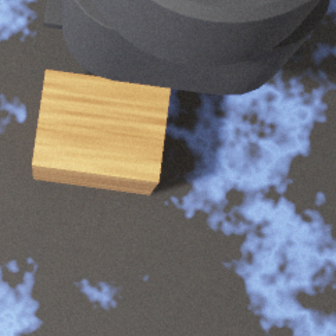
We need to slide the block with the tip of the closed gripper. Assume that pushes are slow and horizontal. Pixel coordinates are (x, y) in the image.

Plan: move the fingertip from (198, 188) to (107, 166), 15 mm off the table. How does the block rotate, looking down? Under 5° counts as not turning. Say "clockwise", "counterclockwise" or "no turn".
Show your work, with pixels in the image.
In the image, it goes mostly left.
The center of mass is at (99, 134).
The push's line passes below the center of mass.
Pushing left, below the center of mass, turns it clockwise.
Answer: clockwise
